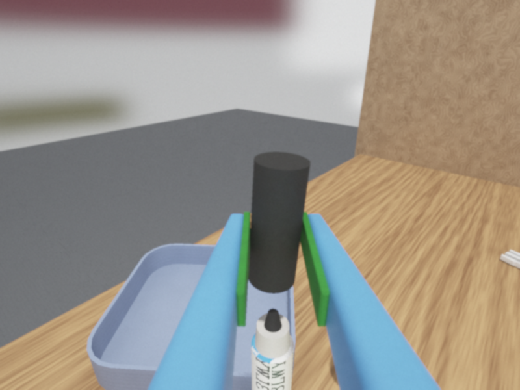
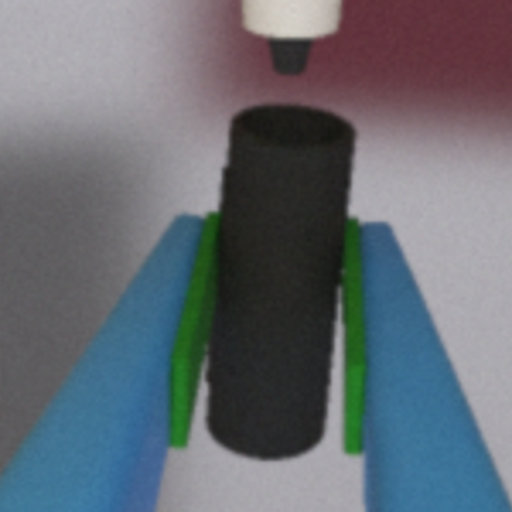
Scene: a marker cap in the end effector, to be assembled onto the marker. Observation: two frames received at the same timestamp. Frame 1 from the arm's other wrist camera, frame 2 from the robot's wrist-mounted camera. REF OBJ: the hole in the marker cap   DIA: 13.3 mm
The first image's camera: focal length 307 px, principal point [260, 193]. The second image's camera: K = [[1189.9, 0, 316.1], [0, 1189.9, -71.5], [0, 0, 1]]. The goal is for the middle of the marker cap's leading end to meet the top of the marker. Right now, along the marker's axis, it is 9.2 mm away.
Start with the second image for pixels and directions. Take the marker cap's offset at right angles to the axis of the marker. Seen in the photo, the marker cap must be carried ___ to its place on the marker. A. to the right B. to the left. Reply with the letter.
B
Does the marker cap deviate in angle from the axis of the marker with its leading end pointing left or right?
right
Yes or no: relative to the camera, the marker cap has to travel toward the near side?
Yes
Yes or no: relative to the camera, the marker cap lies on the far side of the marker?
Yes
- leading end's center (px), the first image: [271, 277]
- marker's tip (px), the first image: [273, 312]
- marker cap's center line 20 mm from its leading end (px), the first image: [276, 226]
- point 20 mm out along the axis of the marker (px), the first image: [274, 263]
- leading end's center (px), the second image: [293, 124]
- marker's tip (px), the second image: [289, 70]
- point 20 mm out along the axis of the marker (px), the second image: [284, 228]
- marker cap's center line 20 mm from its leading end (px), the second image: [279, 271]
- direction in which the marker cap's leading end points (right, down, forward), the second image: [0.09, -0.98, -0.19]
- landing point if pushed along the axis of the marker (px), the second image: [295, 54]
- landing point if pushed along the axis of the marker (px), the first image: [271, 298]
